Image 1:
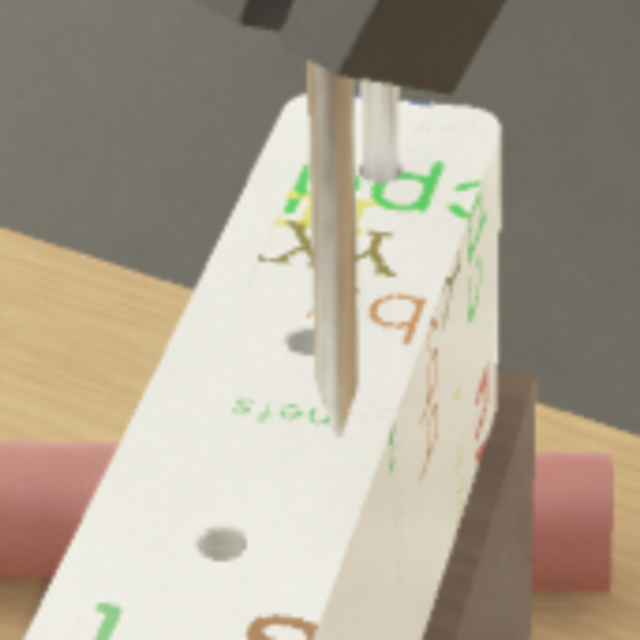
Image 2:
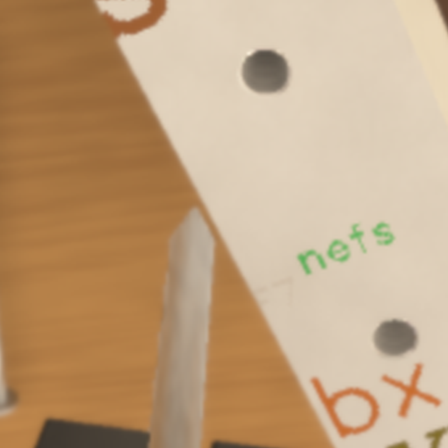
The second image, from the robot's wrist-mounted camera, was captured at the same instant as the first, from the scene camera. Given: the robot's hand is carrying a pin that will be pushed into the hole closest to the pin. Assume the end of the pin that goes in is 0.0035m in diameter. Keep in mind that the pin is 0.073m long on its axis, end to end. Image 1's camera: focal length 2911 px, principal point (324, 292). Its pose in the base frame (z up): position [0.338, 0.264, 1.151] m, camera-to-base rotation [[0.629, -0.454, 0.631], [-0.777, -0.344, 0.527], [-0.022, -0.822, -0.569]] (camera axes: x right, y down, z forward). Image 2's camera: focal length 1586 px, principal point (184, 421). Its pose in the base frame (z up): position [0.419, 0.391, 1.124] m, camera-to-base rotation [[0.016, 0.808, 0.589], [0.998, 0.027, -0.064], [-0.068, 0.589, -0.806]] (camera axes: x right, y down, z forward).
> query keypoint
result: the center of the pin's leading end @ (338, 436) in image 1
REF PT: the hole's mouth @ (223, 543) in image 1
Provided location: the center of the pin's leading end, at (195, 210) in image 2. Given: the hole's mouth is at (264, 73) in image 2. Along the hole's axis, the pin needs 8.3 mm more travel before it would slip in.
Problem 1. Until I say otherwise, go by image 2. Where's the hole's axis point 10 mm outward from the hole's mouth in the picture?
(261, 125)

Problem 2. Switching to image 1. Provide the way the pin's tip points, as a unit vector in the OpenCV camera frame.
[0.02, 0.84, 0.55]

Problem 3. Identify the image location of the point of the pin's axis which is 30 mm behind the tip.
(331, 112)

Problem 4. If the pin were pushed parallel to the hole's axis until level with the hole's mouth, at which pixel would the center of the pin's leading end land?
(340, 516)

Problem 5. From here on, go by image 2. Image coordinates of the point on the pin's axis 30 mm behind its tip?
(175, 431)

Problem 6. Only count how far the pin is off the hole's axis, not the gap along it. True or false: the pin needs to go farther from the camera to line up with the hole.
False

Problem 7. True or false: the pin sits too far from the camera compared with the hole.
True

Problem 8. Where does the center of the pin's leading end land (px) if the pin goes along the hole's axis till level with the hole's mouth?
(201, 164)

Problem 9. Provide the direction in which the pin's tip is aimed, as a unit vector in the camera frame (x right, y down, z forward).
[0.05, -0.61, 0.79]

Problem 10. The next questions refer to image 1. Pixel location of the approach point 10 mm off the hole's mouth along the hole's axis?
(217, 445)
